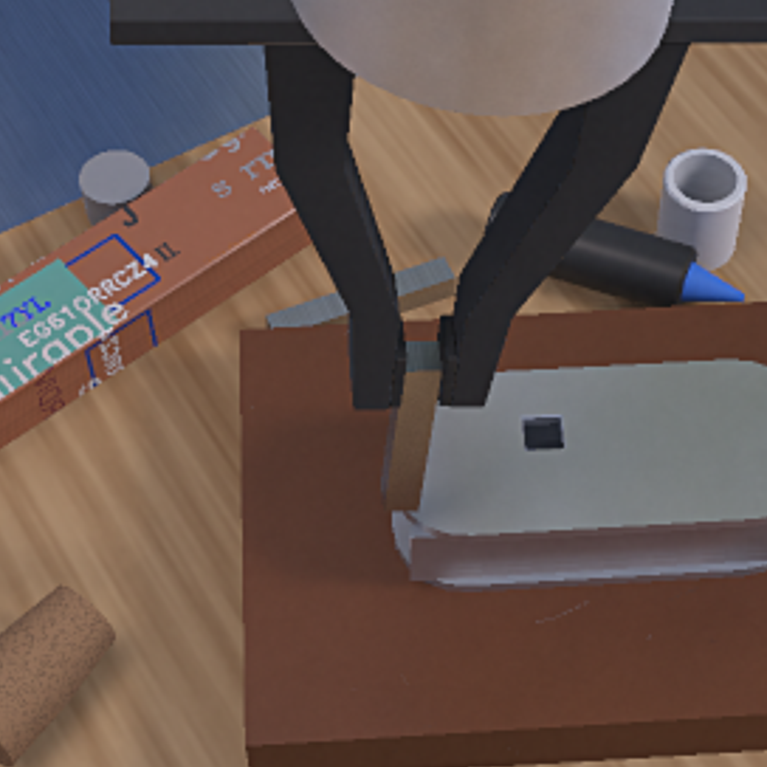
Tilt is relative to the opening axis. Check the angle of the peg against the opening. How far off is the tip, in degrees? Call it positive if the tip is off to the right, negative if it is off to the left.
-6°

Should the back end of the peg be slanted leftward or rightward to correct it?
It should be slanted leftward.

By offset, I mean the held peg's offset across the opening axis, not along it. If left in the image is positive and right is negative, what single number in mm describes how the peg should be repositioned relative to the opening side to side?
-32 mm

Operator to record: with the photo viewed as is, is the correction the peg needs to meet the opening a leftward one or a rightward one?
Rightward

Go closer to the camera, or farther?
Farther.

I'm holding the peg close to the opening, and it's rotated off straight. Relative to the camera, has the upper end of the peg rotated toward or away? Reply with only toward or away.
away

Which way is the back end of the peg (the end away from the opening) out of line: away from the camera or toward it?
Away from the camera
